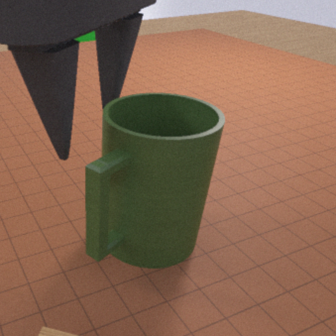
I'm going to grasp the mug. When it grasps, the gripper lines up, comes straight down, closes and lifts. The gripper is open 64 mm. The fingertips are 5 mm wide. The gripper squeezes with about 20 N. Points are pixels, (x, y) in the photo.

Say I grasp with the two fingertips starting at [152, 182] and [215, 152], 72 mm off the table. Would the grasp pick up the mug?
No
